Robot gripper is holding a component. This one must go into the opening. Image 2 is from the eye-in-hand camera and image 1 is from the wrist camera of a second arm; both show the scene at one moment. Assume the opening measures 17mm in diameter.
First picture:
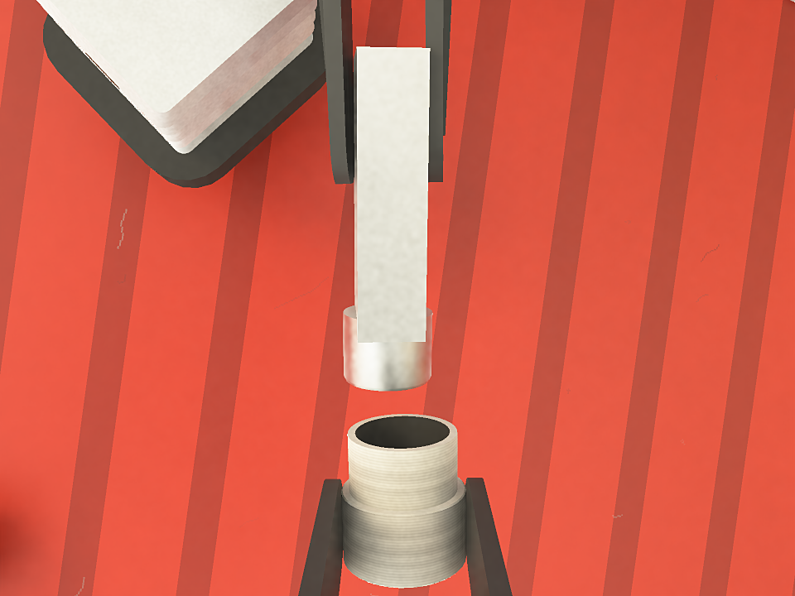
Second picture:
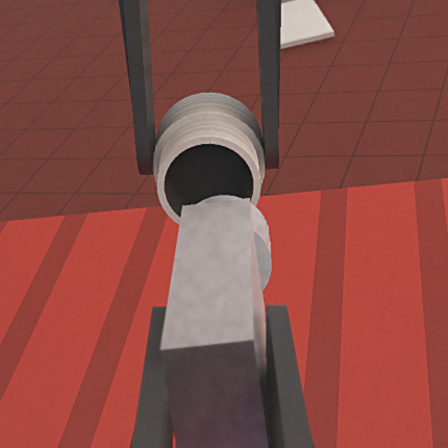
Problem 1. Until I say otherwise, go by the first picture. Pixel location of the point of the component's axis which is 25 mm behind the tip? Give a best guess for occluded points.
(388, 244)
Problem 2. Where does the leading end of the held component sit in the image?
(387, 377)
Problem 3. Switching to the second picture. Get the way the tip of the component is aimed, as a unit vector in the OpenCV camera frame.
[0.03, -0.24, 0.97]
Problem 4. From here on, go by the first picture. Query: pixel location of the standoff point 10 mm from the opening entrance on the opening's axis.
(401, 377)
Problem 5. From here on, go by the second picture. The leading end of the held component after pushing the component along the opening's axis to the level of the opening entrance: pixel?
(224, 217)
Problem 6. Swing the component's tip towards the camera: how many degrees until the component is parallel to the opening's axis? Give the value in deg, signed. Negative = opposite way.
1.9
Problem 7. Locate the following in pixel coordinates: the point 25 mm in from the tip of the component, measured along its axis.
(222, 298)
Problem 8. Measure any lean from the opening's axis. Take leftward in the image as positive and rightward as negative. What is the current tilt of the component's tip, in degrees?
-1.6°
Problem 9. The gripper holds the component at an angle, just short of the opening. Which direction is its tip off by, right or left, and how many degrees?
Right, 1.6 degrees
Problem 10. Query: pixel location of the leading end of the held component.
(224, 235)
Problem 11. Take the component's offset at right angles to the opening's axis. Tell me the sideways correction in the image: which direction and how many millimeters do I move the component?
Left, 3 mm
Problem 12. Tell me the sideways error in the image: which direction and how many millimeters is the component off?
Right, 3 mm
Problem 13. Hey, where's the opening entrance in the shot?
(208, 185)
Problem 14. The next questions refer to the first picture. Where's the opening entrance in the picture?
(402, 431)
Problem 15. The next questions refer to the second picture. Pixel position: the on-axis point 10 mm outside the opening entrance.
(208, 207)
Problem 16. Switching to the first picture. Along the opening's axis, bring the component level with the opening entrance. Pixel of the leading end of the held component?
(388, 419)
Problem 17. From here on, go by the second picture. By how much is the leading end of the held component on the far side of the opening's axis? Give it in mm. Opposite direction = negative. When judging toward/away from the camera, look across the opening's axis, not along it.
6
